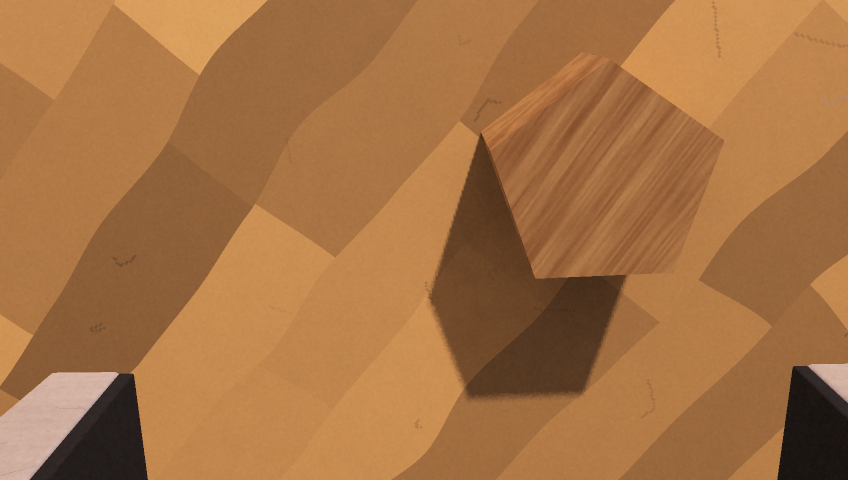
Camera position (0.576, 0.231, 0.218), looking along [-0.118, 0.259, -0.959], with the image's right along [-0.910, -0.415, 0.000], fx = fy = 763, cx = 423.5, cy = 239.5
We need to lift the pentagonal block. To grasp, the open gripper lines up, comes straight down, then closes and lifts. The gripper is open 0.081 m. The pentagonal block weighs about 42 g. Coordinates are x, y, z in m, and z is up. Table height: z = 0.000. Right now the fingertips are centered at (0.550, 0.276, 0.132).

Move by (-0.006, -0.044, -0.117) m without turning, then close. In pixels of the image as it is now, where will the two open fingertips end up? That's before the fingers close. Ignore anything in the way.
(376, 73) and (688, 69)

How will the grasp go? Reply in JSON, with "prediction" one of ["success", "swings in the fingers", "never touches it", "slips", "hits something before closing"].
{"prediction": "slips"}

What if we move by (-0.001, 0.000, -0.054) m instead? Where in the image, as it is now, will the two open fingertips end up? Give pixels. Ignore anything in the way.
(248, 294) and (662, 289)
